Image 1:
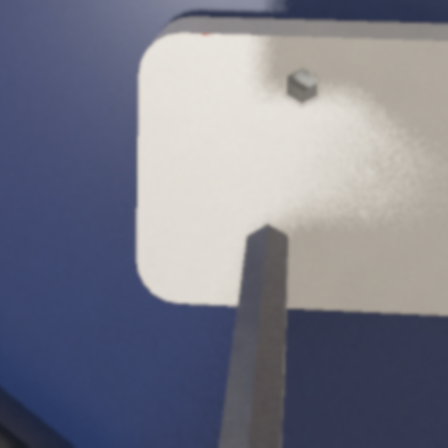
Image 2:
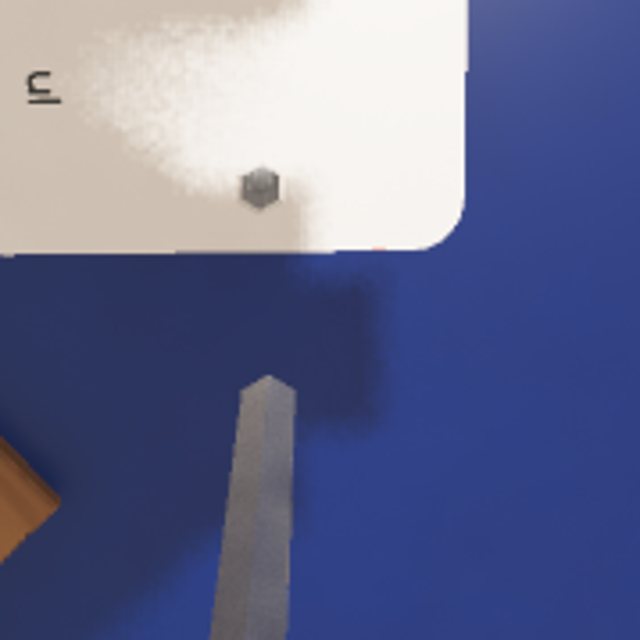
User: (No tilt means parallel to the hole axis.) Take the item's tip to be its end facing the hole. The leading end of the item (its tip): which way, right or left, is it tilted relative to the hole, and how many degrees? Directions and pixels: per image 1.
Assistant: Left, 3°
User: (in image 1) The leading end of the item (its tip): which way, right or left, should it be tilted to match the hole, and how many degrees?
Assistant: Right, 3°
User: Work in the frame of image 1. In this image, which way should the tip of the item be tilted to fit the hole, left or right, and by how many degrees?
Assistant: Right, 3 degrees
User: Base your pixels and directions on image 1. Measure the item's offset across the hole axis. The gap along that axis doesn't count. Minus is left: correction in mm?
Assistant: 0.6 mm
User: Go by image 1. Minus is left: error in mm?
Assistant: -0.6 mm
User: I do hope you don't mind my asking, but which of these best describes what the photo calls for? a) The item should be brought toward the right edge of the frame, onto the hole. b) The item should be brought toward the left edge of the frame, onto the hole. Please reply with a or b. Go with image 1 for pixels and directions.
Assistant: a
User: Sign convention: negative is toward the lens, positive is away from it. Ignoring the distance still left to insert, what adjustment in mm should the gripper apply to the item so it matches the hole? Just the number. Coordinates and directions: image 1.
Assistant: 1.0
